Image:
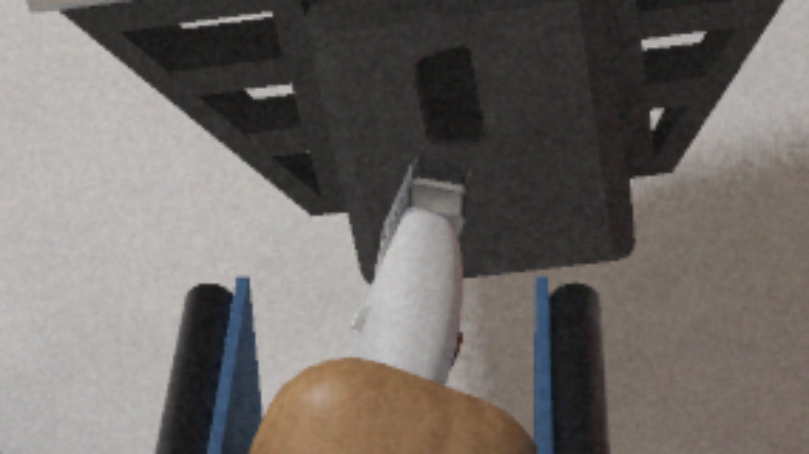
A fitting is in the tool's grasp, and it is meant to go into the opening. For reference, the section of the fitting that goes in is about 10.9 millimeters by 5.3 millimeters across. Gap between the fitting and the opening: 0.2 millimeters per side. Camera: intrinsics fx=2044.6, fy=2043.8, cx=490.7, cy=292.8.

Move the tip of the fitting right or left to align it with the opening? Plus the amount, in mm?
1.9 mm right

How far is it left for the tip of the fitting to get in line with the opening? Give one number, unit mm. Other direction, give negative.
-1.9

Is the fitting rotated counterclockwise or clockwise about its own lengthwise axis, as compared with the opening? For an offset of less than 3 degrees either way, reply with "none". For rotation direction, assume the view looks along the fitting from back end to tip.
clockwise

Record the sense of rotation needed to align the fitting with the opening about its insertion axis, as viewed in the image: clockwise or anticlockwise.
anticlockwise

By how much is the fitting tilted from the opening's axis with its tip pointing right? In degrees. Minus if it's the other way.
+2

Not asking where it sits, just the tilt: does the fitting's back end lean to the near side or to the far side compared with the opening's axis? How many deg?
3 degrees to the near side

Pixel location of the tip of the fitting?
(424,201)

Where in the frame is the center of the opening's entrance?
(450,98)

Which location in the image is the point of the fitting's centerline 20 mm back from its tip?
(408,312)

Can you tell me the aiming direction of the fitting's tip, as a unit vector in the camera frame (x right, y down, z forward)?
[0.04, -0.52, 0.85]

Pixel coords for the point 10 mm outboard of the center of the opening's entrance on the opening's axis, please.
(447,148)

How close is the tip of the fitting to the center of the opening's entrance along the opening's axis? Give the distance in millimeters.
19.8 mm

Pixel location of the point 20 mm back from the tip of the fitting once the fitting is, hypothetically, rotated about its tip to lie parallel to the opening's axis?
(415,323)

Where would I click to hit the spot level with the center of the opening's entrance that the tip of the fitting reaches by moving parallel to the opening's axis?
(432,99)

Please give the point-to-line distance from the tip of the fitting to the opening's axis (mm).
1.9
